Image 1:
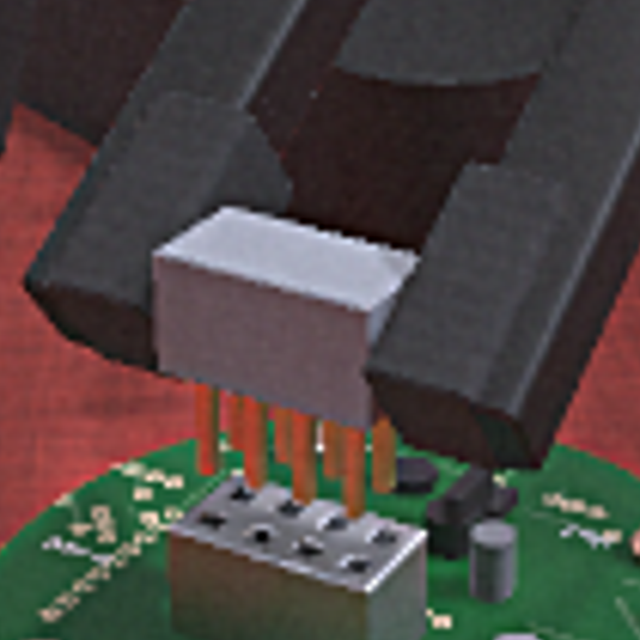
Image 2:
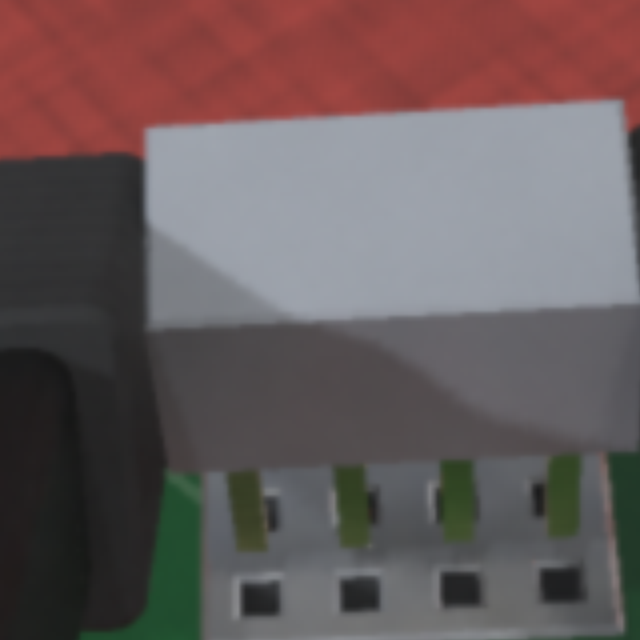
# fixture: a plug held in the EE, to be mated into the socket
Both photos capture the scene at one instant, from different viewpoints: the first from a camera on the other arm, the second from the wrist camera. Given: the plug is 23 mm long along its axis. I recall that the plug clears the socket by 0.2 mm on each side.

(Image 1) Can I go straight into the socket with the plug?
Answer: Yes. It's lined up and straight, so push it straight in.
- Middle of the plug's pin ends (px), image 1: x=296, y=479
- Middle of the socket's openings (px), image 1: x=298, y=527
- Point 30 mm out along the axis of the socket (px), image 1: x=294, y=233
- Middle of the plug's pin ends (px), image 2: x=404, y=487
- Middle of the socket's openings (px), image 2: x=407, y=545
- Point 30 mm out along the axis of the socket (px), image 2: x=387, y=184
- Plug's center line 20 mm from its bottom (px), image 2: x=390, y=247
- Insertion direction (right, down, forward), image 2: [0.09, 0.60, 0.79]
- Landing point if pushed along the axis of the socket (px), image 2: x=407, y=542
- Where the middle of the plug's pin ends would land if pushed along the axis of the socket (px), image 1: x=297, y=528
